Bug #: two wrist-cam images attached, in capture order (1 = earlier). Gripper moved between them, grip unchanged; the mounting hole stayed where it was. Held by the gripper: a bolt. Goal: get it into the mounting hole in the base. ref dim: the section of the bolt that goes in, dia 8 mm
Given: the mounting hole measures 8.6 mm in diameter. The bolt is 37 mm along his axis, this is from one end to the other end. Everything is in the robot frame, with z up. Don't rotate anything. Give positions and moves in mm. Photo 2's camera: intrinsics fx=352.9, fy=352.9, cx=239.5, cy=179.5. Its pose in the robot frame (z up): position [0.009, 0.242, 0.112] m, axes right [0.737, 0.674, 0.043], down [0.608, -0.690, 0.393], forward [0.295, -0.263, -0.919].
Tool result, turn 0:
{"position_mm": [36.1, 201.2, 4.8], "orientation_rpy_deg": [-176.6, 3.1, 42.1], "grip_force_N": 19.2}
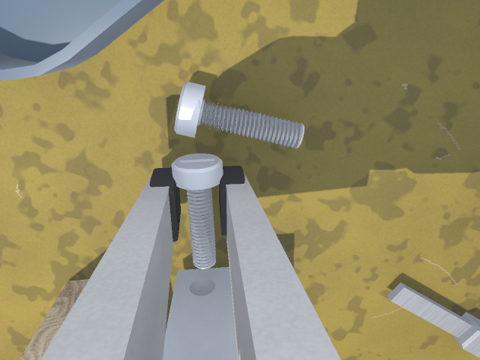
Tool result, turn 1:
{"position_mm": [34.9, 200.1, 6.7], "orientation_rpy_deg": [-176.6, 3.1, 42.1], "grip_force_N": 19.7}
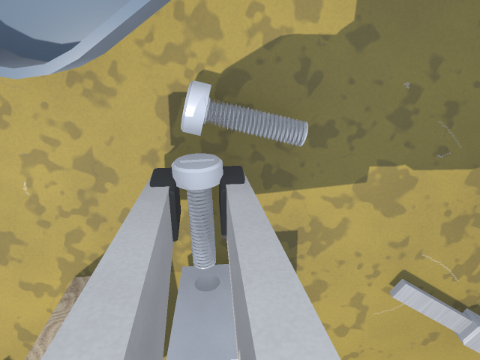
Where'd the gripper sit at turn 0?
[36.1, 201.2, 4.8]
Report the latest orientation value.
[-176.6, 3.1, 42.1]
